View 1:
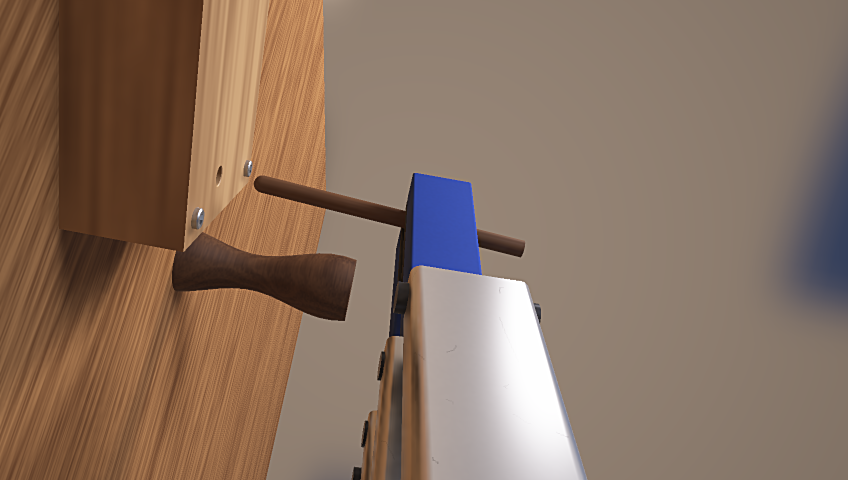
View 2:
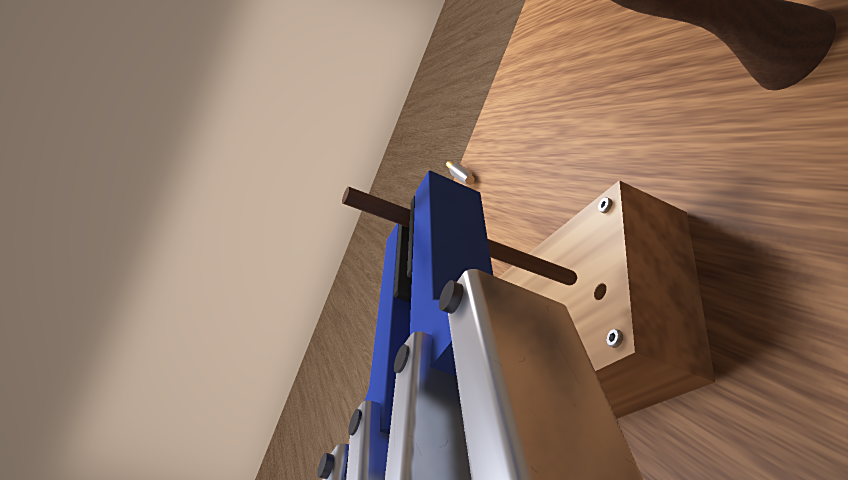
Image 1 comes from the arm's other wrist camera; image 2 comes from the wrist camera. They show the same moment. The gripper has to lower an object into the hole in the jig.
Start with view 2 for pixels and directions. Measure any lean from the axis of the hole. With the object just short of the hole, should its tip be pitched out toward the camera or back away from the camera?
Out toward the camera
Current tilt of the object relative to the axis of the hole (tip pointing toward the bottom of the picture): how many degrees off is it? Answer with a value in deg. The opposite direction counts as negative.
-1
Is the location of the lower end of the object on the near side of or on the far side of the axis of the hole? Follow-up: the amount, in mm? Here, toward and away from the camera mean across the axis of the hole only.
far side, 0.4 mm
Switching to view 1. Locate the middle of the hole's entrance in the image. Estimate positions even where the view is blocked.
(219, 176)
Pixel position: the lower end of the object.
(254, 182)
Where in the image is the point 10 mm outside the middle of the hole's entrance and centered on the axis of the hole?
(263, 185)
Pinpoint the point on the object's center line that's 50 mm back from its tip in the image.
(465, 234)
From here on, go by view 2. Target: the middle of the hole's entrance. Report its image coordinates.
(600, 291)
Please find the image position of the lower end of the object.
(575, 279)
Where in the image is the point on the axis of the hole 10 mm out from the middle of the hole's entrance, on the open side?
(568, 278)
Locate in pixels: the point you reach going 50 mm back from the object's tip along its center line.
(401, 215)
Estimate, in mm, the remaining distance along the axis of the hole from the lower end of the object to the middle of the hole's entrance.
7.8 mm
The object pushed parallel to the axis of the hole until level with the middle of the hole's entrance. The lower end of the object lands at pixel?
(599, 289)
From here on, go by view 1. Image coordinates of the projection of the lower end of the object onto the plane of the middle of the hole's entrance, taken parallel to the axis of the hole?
(220, 175)
